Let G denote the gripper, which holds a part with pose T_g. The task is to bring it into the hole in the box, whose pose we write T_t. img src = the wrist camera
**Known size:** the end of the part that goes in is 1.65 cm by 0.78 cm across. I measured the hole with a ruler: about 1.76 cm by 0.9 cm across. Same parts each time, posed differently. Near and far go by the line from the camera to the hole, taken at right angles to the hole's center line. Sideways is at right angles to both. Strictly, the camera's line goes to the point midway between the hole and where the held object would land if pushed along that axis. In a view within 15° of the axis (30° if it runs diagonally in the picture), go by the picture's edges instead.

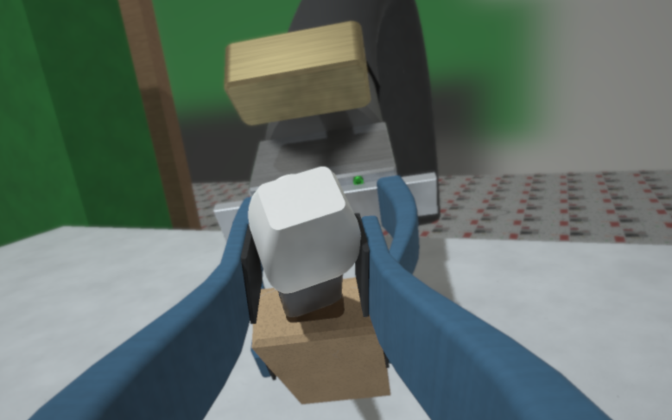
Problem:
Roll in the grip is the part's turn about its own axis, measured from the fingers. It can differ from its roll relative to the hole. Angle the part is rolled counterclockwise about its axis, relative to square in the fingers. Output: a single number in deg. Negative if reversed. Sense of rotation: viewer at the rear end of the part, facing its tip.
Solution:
17
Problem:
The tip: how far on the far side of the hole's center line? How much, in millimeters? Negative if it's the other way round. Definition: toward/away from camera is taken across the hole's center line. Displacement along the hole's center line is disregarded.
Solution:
-1.6
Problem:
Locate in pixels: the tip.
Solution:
[311, 300]
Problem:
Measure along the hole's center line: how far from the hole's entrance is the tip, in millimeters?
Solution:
7.2 mm

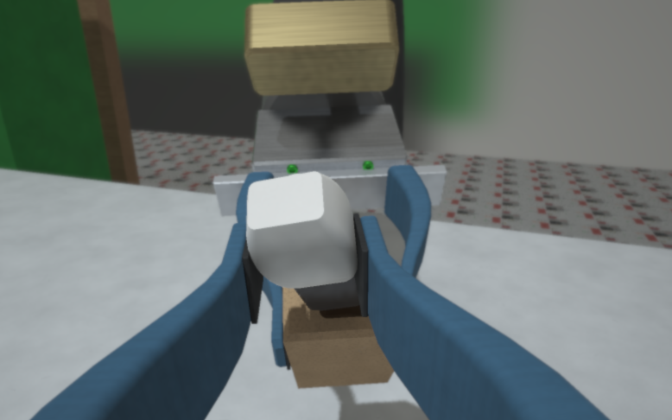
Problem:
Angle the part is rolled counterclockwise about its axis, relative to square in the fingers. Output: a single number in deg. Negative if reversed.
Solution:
0
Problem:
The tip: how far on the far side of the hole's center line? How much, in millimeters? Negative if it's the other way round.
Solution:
-0.6
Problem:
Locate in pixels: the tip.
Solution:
[338, 298]
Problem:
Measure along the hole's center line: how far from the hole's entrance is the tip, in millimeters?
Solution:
4.4 mm

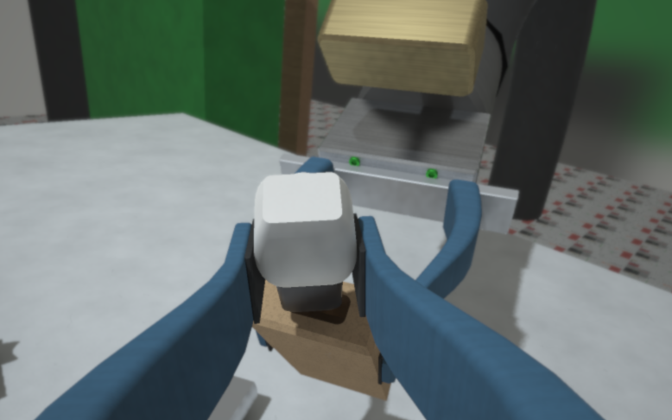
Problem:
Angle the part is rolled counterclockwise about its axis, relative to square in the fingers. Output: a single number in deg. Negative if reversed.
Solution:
0
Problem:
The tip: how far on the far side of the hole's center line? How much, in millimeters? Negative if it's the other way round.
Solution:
1.3
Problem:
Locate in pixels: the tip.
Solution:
[311, 300]
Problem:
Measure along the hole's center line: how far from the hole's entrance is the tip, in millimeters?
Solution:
1.3 mm

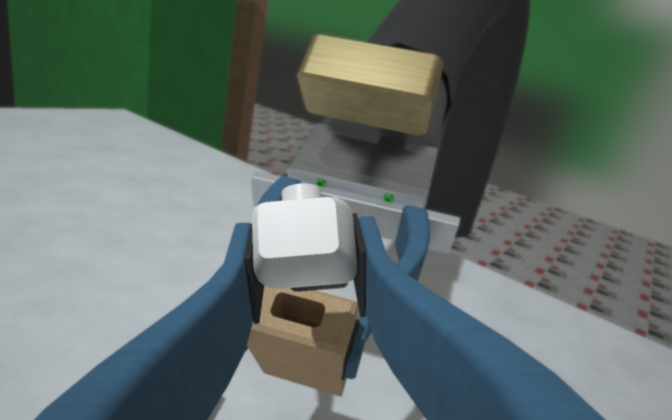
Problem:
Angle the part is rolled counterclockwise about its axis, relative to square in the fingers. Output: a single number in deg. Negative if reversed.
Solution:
1
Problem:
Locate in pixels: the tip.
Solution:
[319, 278]
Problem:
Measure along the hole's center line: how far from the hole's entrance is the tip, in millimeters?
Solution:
22.4 mm

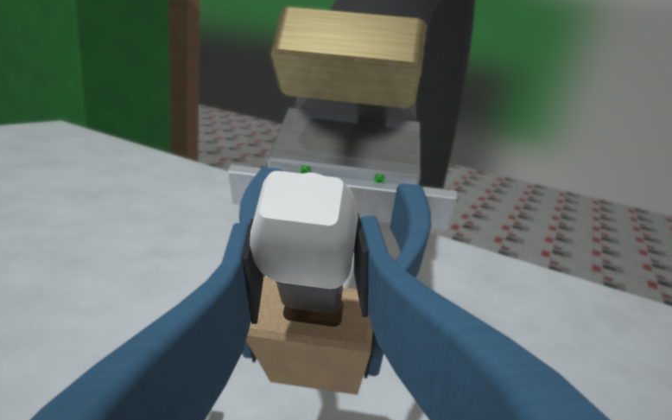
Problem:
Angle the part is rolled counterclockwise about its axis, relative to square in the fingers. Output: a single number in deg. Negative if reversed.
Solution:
-12
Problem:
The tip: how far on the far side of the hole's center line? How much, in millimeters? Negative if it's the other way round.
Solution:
-0.1
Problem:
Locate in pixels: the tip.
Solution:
[312, 300]
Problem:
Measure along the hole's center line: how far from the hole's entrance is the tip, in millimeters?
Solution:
7.7 mm

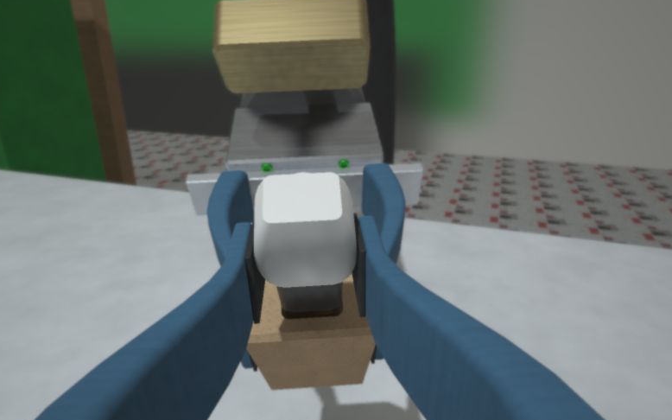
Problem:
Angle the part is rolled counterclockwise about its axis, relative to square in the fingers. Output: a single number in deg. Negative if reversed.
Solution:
0
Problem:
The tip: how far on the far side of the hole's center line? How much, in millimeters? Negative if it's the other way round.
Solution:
0.0
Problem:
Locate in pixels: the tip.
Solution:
[311, 300]
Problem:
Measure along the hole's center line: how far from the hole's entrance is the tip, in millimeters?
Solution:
1.5 mm

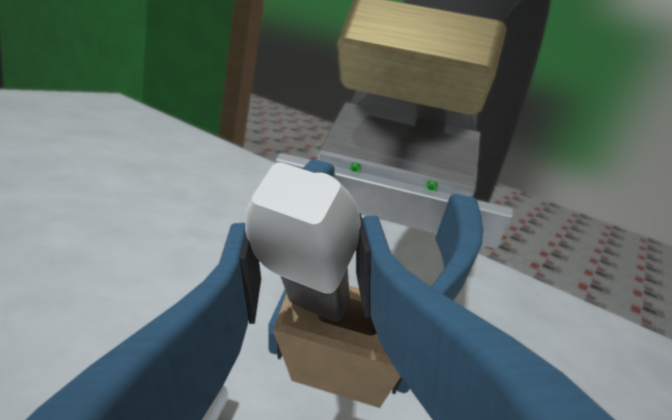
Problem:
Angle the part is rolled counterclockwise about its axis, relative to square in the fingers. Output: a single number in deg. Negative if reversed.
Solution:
-28
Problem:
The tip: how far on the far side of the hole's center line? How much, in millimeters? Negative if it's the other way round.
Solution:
2.2
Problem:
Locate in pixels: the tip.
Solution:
[320, 304]
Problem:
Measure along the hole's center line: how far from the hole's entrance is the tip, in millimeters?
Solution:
0.7 mm

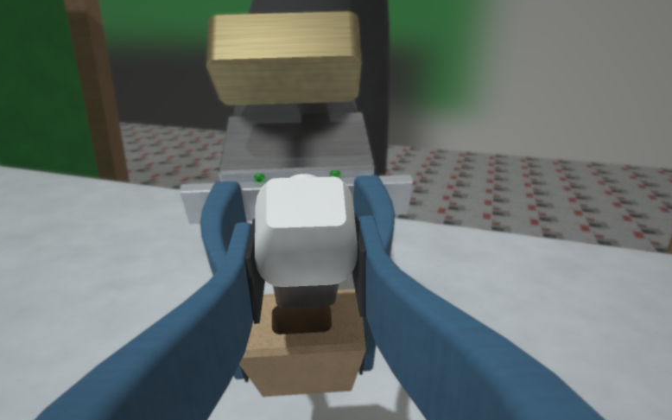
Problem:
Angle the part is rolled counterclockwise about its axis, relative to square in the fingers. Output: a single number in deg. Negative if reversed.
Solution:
0
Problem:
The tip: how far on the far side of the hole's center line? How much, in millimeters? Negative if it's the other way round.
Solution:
3.5
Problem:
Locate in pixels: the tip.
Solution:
[305, 297]
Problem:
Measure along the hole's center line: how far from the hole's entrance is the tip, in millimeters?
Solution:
7.6 mm
